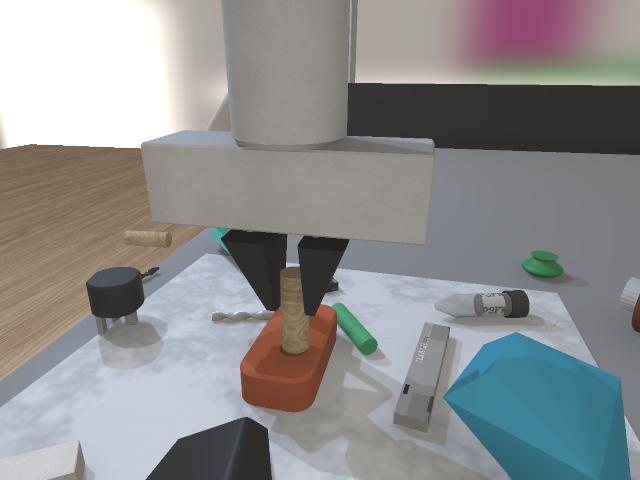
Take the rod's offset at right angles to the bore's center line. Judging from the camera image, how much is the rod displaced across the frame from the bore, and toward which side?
1 mm toward the right

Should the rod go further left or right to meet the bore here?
left

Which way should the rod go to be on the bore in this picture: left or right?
left
